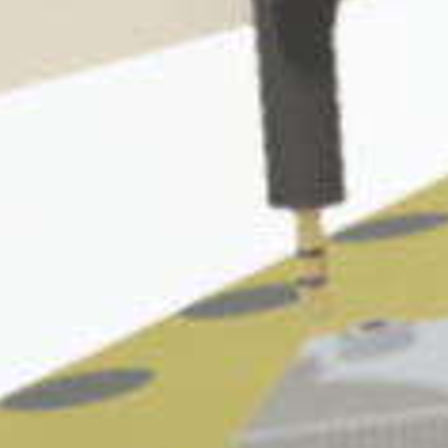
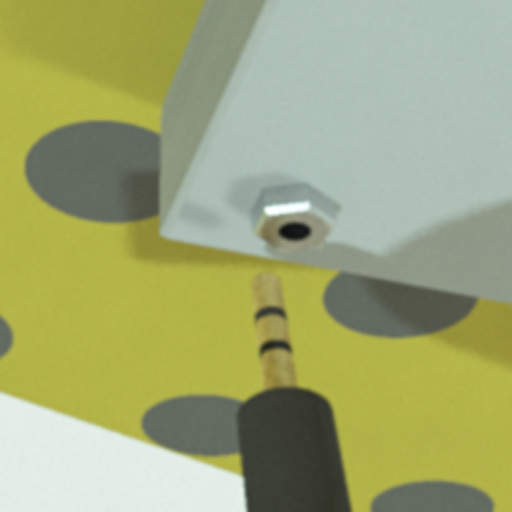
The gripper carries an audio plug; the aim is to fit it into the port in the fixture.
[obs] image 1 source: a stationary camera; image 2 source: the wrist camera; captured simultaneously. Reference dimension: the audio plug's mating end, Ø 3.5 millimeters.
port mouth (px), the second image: [294, 231]
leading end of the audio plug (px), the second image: [265, 279]
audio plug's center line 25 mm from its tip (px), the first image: [300, 112]
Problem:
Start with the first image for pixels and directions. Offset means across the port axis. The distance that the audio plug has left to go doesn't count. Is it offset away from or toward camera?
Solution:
Away
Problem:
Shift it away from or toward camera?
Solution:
Toward
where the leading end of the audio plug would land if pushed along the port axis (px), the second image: [263, 263]
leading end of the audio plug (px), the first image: [315, 317]
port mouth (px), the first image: [374, 325]
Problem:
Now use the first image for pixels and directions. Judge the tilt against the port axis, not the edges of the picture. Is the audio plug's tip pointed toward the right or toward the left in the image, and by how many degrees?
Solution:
Toward the left, 5.9°
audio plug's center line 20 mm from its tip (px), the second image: [295, 487]
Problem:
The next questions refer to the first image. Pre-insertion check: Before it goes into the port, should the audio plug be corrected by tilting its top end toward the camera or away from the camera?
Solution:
Its top end should be tilted 2.4° away from the camera.
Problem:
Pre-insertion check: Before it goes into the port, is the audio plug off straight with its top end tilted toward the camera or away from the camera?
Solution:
Its top end is tilted 2.4° toward the camera.
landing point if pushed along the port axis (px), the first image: [317, 330]
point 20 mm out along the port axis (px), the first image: [345, 162]
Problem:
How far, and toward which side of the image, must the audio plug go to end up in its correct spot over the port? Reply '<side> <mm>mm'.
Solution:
right 6.8mm
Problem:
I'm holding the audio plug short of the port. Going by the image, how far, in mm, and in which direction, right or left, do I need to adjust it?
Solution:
6.8 mm, right
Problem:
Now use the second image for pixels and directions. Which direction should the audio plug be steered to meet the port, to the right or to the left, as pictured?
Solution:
It should be steered to the right.
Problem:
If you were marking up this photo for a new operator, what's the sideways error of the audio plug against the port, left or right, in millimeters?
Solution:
Left, 3.8 mm
